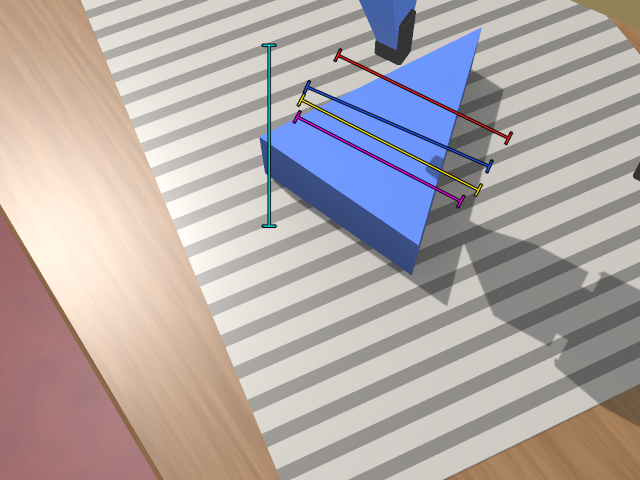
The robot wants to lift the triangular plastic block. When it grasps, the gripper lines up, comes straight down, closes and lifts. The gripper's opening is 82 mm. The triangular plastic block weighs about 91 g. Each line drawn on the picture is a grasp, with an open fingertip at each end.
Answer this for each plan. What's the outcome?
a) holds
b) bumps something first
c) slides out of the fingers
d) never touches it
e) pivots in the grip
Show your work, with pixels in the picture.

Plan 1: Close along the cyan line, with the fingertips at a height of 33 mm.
Open fingertips: (269, 45) and (269, 226)
Way in: clear.
Between the pads: nothing. They close 5 mm short of it.
Answer: d
